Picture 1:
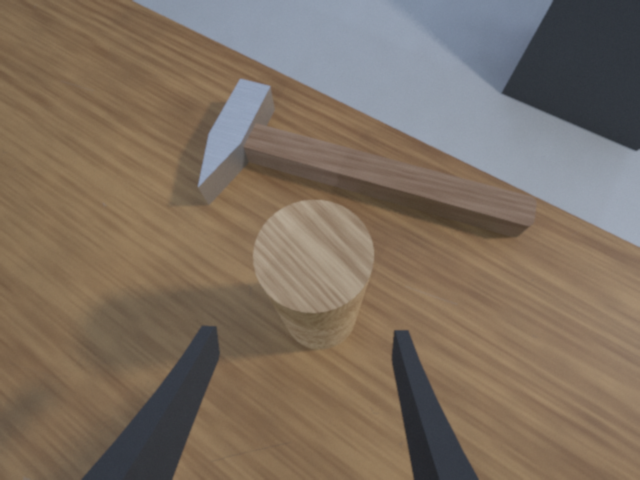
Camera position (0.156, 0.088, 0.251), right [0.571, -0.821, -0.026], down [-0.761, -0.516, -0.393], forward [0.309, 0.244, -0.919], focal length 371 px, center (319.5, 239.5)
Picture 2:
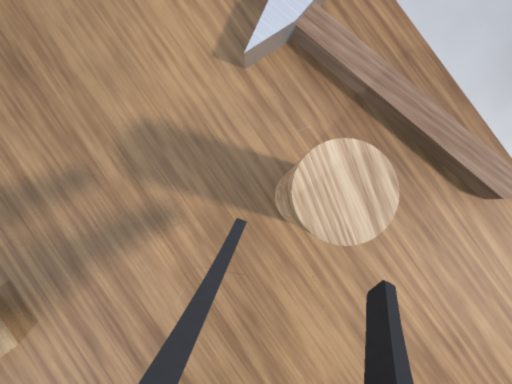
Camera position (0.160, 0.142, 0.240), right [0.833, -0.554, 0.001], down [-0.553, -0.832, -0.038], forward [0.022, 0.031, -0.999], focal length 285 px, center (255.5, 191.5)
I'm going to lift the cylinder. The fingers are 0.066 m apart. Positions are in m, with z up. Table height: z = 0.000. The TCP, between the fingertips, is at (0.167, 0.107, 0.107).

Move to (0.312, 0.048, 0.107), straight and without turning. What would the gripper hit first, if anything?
The cylinder

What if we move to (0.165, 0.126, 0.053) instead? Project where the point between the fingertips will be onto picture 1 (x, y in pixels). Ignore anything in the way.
(279, 337)
